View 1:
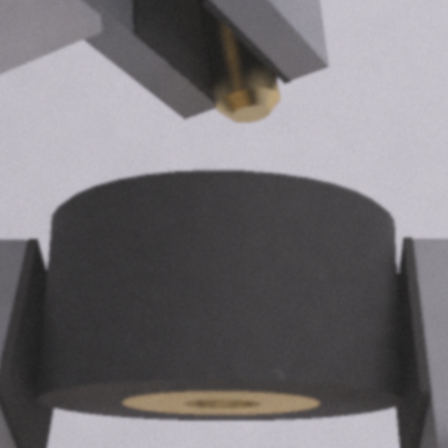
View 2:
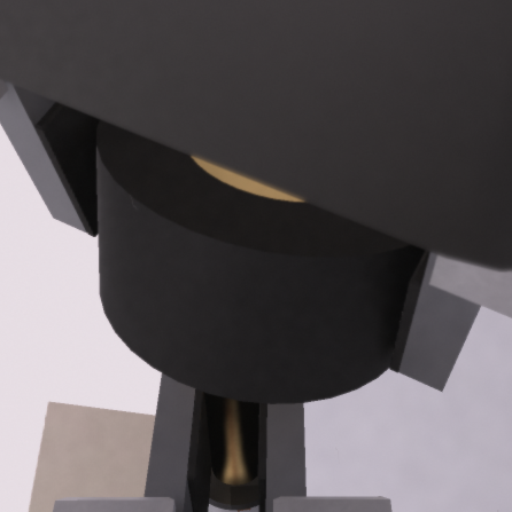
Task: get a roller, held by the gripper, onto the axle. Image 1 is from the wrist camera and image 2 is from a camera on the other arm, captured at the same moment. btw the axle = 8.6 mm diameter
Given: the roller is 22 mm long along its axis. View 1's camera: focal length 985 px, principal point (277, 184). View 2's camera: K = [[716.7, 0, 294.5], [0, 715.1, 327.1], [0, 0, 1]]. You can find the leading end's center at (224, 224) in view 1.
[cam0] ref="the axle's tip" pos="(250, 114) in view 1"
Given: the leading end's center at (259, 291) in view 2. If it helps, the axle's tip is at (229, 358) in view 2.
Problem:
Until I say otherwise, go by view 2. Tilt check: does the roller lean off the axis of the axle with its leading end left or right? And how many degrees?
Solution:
Left, 9°
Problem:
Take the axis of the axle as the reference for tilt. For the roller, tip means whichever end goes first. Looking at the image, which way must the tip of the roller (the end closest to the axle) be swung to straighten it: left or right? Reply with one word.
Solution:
right
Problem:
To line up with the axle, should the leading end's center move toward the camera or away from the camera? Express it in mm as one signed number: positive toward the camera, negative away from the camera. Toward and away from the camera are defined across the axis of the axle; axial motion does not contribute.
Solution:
-3
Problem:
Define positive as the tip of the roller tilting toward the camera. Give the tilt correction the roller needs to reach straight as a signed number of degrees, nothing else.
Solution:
5
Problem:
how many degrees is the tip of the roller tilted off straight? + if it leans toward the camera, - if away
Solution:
-5°
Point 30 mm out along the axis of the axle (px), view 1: (293, 343)
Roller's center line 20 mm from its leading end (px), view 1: (221, 388)
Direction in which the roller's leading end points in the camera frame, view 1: [0.00, -0.95, 0.32]
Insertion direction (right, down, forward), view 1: [-0.18, -0.93, 0.32]
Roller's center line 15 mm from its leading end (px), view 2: (275, 197)
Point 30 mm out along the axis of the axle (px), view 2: (216, 175)
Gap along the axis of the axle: 14 mm
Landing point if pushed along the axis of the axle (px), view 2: (262, 369)
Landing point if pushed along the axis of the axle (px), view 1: (207, 121)
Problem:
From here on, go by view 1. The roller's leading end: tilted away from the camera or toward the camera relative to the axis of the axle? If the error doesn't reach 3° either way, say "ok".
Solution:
ok
